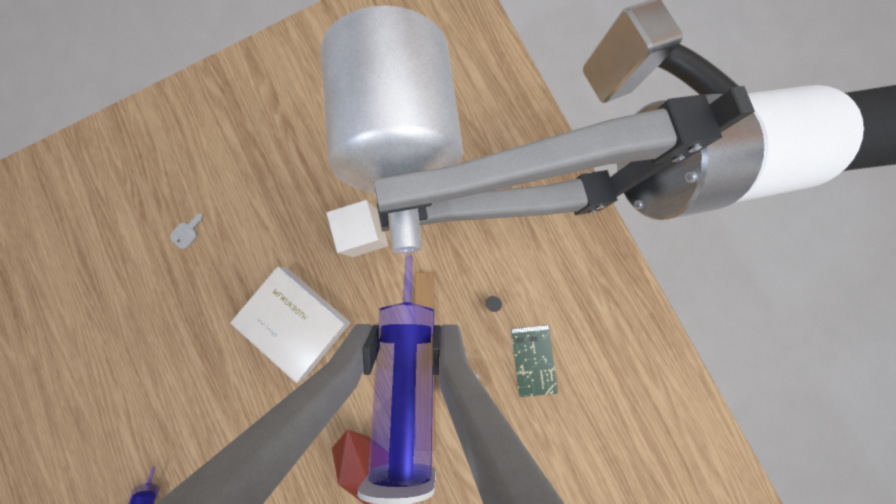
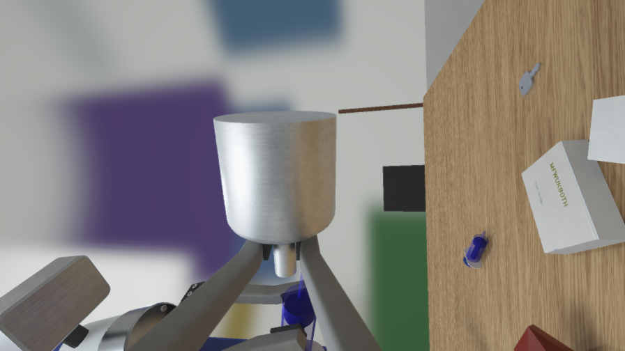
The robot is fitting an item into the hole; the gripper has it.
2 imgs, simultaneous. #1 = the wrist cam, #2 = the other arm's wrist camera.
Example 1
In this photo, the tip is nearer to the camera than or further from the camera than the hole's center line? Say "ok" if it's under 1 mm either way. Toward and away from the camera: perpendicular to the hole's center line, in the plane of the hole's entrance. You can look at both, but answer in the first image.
Further
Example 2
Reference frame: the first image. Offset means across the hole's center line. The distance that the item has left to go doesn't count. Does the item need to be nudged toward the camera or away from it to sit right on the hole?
Toward it
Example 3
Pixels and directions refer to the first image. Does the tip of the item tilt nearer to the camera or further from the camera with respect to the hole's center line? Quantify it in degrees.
Further, 7°
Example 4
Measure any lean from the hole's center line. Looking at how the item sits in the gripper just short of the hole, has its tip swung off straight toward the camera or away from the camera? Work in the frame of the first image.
Its tip has swung 7° away from the camera.
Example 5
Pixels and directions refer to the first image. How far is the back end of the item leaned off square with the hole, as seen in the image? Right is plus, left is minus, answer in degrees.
-8°
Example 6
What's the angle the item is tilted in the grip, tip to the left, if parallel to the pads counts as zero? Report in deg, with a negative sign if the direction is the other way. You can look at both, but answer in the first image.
0
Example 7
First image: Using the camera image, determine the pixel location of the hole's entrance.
(407, 250)
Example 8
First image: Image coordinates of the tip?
(409, 256)
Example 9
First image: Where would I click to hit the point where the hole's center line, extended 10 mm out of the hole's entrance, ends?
(409, 274)
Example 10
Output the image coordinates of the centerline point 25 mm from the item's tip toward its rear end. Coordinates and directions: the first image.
(406, 314)
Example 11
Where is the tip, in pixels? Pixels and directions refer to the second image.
(303, 272)
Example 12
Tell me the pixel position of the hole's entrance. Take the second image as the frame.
(286, 270)
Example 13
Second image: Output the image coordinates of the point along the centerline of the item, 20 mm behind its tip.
(301, 295)
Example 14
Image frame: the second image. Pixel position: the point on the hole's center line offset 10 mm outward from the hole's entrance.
(286, 284)
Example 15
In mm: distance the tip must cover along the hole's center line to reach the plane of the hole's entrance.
0.4 mm
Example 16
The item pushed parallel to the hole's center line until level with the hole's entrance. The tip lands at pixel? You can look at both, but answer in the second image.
(303, 271)
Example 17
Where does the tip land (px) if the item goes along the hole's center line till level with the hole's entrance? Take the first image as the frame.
(408, 255)
